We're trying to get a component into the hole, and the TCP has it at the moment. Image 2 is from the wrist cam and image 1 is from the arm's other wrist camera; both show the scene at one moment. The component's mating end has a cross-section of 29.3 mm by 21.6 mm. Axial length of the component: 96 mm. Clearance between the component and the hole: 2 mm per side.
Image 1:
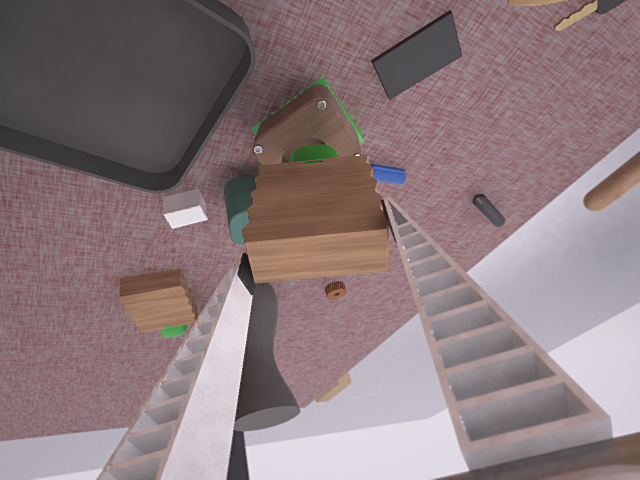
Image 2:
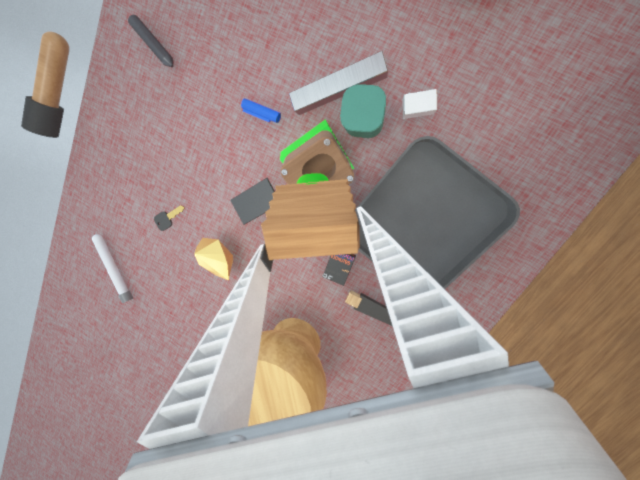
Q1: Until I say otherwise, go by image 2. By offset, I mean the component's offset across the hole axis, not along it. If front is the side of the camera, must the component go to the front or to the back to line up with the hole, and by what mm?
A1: To the front, 7.4 mm.
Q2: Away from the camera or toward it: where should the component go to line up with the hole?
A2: Toward it
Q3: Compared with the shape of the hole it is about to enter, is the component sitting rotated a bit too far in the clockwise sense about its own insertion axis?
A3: Yes
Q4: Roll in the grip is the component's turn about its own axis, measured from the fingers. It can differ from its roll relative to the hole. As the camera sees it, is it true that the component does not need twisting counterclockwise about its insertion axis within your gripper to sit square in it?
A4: No
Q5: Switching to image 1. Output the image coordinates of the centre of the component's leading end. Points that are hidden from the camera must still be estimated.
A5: (314, 161)
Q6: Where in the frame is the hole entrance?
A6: (306, 160)
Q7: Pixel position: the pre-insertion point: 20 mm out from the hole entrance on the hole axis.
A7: (305, 173)
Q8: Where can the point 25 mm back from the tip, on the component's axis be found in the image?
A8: (315, 179)
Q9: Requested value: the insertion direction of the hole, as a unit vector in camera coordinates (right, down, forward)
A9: [-0.02, -0.54, 0.84]
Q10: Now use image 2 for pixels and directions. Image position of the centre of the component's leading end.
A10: (313, 184)
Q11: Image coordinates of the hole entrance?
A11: (318, 169)
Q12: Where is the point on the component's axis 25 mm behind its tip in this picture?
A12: (312, 195)
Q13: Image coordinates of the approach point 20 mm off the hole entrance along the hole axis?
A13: (319, 176)
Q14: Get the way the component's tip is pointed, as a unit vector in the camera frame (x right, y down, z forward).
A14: [0.01, -0.51, 0.86]
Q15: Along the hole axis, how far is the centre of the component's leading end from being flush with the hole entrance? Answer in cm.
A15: 2.02 cm
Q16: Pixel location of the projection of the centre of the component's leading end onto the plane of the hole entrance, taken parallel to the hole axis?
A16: (313, 177)
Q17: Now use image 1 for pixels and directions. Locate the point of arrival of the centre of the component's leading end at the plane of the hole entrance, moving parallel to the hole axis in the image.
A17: (314, 149)
